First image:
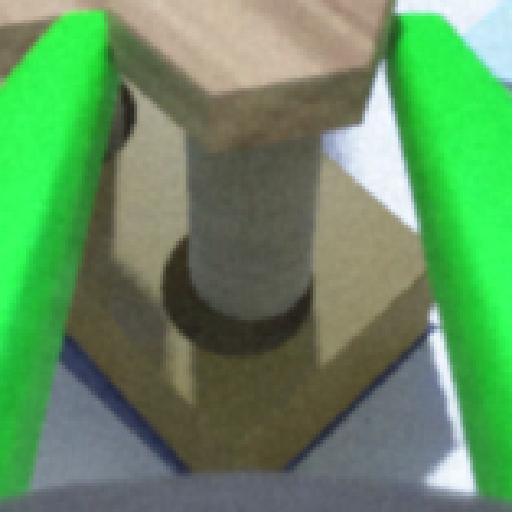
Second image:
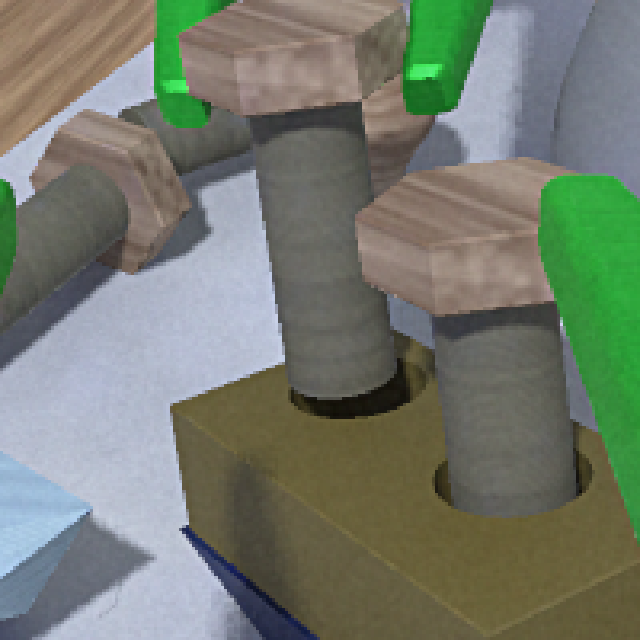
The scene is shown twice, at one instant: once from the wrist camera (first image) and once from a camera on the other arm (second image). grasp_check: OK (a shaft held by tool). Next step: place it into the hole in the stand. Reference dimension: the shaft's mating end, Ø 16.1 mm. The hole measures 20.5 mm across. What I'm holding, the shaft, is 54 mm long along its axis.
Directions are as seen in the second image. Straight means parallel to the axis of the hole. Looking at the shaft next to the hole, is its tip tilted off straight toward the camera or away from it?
Its tip is tilted off away from the camera.
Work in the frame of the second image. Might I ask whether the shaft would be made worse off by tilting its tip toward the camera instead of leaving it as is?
No
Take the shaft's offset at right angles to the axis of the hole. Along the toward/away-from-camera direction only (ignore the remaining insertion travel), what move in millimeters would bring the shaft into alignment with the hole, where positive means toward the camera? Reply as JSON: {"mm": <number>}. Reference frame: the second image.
{"mm": -0.9}
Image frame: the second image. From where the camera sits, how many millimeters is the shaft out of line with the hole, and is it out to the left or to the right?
2.0 mm, to the left
